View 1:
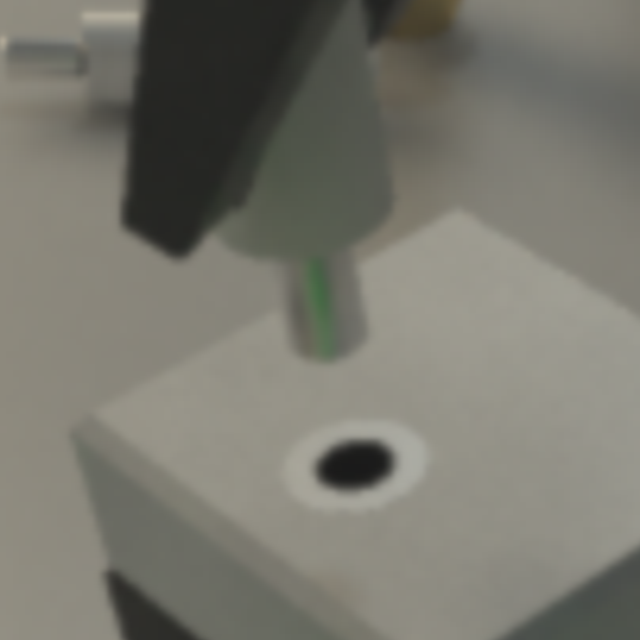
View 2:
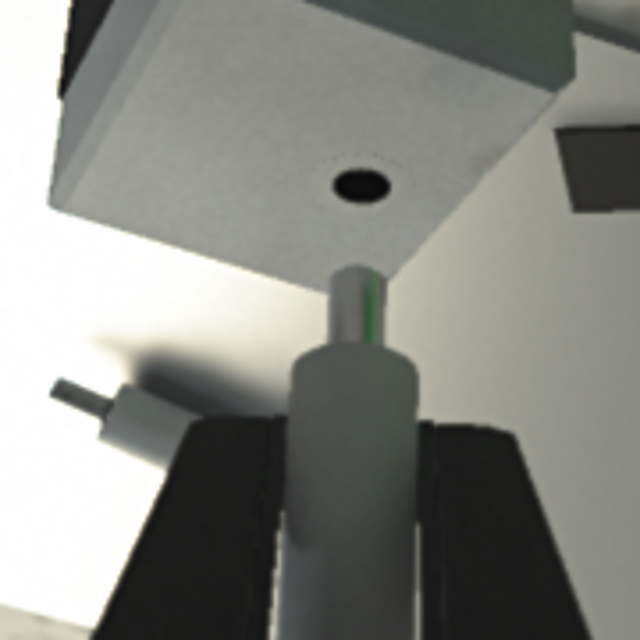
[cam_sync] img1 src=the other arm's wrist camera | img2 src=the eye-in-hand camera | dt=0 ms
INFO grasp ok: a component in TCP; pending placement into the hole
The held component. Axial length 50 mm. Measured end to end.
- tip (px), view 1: (329, 345)
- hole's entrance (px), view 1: (355, 465)
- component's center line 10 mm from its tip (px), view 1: (304, 220)
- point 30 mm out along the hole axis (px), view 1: (280, 89)
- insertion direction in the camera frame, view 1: [0.07, 0.72, 0.69]
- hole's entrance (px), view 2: (361, 186)
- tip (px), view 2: (358, 275)
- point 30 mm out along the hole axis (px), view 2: (351, 459)
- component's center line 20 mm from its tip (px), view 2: (351, 463)
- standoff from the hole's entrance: 10.4 mm
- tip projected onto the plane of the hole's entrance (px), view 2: (361, 187)
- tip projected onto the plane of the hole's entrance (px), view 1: (353, 465)

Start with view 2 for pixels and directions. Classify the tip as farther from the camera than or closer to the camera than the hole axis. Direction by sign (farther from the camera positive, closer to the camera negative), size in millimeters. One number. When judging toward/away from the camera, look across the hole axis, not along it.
0.1

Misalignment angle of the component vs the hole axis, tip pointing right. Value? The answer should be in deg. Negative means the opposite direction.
0
